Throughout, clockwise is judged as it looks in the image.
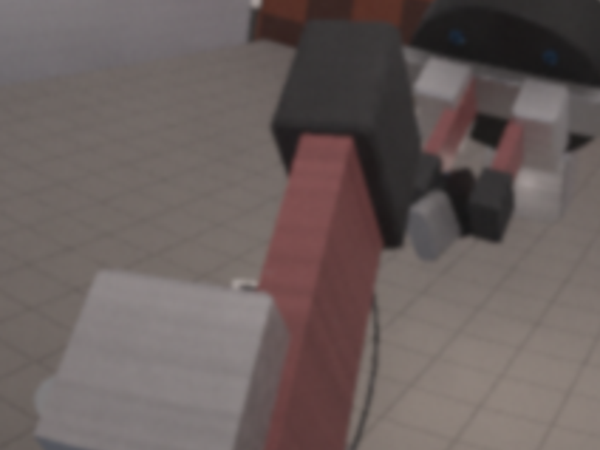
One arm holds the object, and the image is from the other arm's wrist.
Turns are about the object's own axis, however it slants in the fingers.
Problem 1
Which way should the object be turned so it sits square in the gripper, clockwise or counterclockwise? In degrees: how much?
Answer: 28° clockwise
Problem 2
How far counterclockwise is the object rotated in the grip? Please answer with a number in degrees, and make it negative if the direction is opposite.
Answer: 28
